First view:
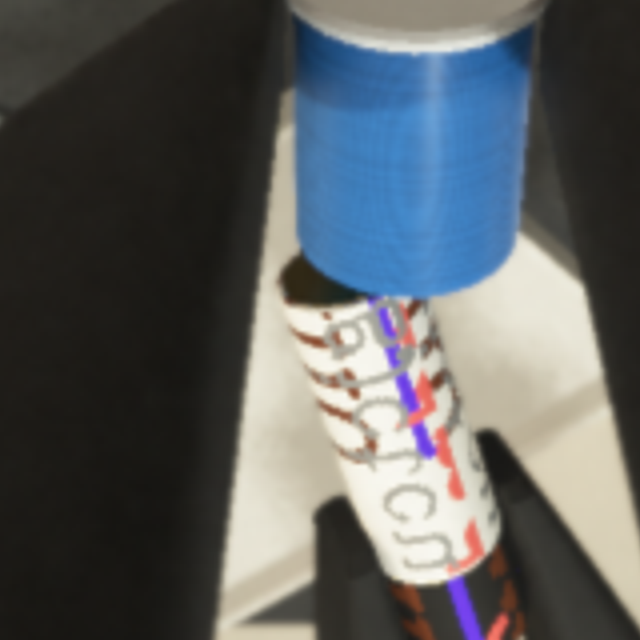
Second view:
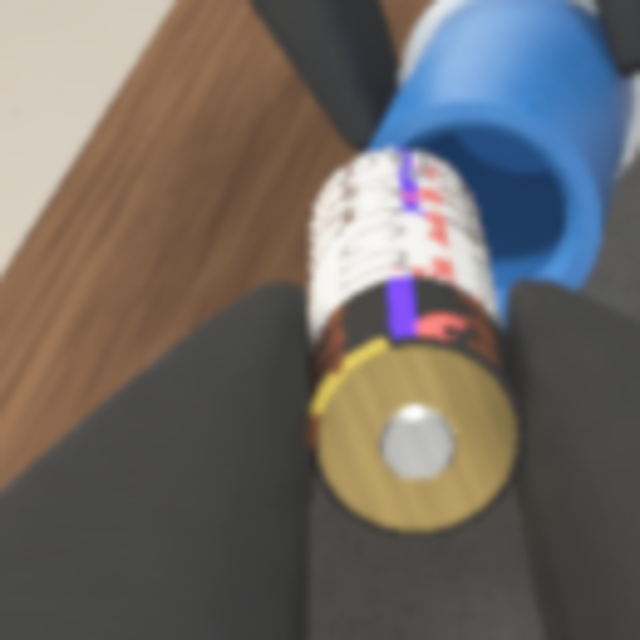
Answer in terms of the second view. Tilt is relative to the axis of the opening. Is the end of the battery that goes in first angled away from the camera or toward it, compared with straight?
away

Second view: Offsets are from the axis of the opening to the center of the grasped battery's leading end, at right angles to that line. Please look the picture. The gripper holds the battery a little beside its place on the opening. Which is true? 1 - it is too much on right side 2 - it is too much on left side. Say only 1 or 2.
2

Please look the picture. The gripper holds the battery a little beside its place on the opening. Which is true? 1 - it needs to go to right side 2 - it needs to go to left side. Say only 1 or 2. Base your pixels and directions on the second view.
1

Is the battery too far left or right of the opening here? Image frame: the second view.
left

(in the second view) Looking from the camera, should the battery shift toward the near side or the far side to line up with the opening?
Near side

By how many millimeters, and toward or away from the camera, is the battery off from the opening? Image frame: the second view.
2.4 mm away from the camera.

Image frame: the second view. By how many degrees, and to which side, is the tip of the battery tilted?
9° to the left

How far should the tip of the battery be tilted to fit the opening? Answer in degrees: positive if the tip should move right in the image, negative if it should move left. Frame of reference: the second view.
+9°
